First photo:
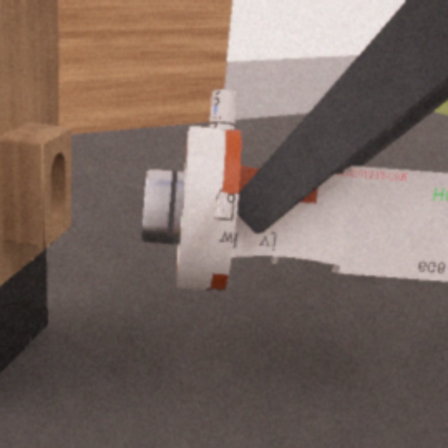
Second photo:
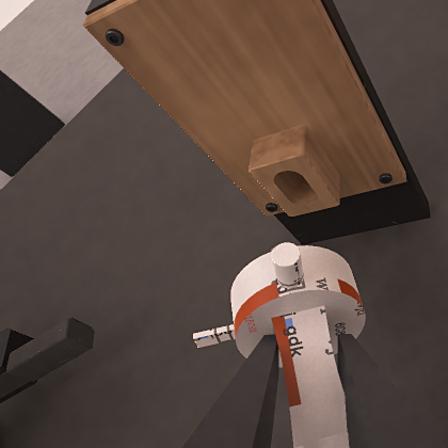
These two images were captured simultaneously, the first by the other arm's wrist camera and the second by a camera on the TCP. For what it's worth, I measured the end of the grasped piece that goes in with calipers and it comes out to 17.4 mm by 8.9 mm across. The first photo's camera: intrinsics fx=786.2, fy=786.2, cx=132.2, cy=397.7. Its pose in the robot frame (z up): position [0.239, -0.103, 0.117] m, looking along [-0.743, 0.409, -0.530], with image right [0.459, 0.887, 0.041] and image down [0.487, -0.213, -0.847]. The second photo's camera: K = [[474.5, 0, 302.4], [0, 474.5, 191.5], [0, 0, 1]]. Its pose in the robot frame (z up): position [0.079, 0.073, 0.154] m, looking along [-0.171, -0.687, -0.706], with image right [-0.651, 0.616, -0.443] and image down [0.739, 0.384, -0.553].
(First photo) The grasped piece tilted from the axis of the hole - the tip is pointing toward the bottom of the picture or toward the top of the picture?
Down
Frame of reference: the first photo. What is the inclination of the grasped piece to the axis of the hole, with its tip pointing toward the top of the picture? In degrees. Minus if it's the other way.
-4
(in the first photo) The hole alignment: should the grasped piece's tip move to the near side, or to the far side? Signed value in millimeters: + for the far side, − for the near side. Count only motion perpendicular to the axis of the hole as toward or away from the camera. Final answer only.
+1.4
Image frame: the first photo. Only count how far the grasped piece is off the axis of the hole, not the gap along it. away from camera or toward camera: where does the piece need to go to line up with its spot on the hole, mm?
away from camera, 1.4 mm
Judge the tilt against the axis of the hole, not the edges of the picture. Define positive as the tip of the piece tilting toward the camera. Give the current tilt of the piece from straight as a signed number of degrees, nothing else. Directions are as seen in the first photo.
15
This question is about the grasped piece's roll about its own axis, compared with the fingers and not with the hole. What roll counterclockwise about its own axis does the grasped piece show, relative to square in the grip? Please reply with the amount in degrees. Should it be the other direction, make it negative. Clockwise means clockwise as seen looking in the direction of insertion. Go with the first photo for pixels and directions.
+5
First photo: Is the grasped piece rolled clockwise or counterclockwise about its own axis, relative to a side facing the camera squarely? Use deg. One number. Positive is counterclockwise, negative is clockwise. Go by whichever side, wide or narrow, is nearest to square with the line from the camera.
-3
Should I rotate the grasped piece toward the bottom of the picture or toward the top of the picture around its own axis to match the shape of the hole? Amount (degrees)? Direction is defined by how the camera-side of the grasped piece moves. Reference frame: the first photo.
22 degrees down
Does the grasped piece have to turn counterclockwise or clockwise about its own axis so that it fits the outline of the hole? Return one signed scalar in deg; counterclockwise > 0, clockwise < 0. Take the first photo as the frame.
+22
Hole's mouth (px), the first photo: (58, 188)
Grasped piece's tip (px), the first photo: (144, 206)
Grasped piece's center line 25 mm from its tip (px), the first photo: (246, 213)
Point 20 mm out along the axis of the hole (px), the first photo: (132, 199)
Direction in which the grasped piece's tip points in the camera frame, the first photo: [-1.00, -0.08, 0.02]
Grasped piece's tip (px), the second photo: (286, 261)
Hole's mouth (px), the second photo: (295, 188)
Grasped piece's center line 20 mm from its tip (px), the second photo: (301, 328)
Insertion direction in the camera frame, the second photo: [0.04, -0.80, 0.60]
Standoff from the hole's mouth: 23.7 mm
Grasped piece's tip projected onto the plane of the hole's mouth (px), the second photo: (291, 191)
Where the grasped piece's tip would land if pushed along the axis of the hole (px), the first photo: (55, 192)
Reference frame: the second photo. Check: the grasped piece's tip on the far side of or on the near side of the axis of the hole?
Far side
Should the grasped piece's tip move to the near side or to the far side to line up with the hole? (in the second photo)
Near side
